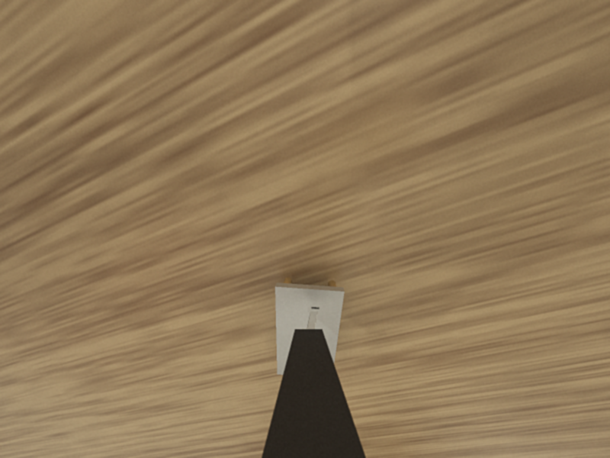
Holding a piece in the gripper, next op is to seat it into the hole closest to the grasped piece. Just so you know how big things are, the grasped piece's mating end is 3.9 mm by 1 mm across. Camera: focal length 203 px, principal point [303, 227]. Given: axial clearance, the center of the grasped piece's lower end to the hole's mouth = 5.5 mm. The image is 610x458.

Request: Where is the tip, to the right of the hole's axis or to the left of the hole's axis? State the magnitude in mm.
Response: left, 0.7 mm

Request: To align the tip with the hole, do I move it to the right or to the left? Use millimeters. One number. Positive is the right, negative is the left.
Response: 0.7

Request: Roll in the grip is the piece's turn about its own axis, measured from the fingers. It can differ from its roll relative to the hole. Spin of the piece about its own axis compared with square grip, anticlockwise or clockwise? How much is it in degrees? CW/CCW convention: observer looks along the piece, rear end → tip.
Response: Hard to tell from this view: probably between 16 degrees clockwise and 29 degrees anticlockwise. A closer look or another angle would help.

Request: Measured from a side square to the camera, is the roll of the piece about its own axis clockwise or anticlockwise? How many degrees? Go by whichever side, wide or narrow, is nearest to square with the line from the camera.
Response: Hard to tell from this view: somewhere between 3 degrees anticlockwise and 48 degrees anticlockwise. A closer look or another angle would help.

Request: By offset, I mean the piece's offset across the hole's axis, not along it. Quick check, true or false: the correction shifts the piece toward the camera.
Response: False

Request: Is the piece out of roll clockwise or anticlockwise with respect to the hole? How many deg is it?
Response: Unclear from this view: somewhere between 12 degrees clockwise and 33 degrees anticlockwise. A closer look or another angle would help.

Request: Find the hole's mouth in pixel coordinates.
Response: [315, 308]

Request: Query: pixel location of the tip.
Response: [313, 312]

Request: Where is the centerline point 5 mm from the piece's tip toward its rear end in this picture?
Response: [312, 319]

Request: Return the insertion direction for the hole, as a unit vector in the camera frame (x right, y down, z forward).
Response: [0.06, -0.39, 0.92]

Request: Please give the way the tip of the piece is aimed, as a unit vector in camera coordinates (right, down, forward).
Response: [0.19, -0.41, 0.89]

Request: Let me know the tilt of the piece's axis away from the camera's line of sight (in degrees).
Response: 48 degrees

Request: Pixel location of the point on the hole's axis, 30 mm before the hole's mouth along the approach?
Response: [314, 359]

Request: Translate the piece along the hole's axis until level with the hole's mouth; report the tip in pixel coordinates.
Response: [314, 304]

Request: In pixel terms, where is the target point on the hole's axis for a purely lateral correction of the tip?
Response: [315, 315]

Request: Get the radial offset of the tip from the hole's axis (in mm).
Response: 2.7 mm
